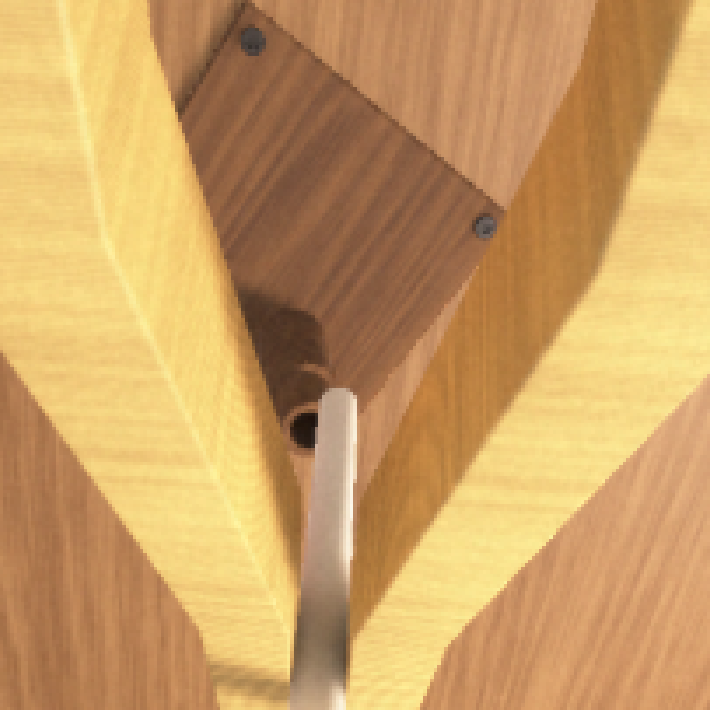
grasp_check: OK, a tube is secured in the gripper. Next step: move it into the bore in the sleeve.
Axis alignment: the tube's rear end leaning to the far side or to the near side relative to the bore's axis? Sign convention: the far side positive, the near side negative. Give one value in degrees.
-2
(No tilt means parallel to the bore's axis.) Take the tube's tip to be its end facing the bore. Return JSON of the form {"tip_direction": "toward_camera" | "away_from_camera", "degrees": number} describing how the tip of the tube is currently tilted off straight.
{"tip_direction": "away_from_camera", "degrees": 2}
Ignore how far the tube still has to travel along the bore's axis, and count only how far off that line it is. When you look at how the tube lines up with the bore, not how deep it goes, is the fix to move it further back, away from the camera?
Yes
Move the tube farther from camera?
Yes
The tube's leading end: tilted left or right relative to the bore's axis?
Right
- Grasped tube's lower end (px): (338,405)
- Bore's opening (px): (310,430)
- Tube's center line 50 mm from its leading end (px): (327,557)
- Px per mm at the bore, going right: 4.4
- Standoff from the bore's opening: 44.8 mm
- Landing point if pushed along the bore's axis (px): (312,309)
